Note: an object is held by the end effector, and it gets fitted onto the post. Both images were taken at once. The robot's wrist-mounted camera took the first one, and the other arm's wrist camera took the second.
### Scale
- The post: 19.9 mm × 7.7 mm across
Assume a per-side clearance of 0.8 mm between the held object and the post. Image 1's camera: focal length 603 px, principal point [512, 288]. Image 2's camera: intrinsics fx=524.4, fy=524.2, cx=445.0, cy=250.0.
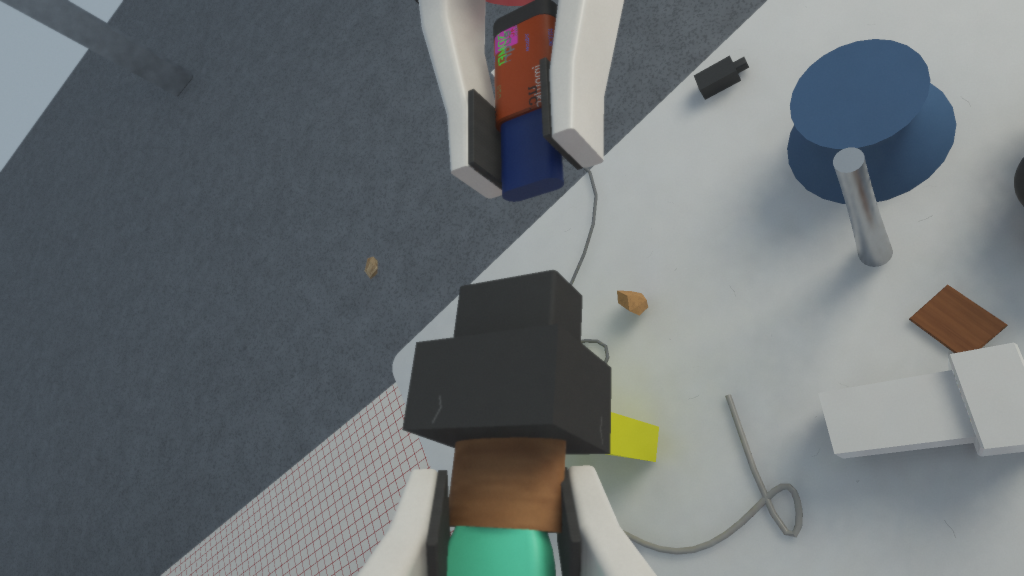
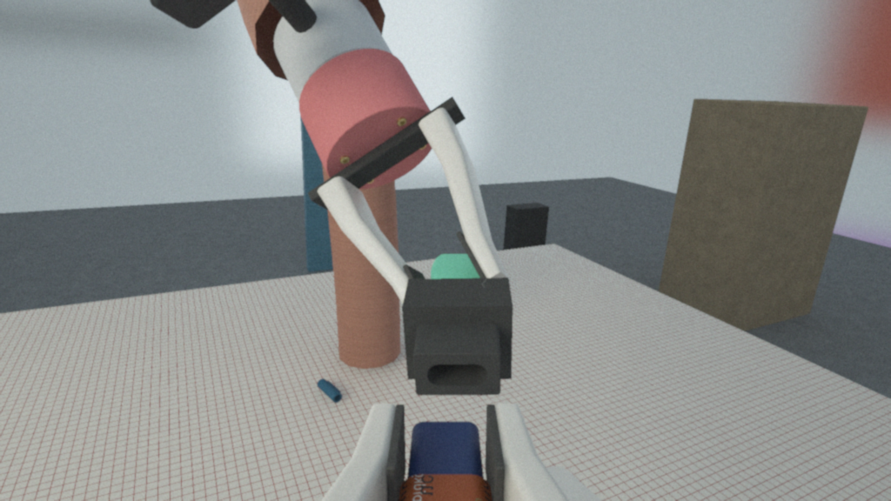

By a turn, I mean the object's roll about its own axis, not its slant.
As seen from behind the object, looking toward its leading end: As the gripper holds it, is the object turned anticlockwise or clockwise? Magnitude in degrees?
Anticlockwise, 30°
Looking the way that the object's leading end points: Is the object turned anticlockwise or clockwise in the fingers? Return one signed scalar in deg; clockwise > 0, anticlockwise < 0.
-30
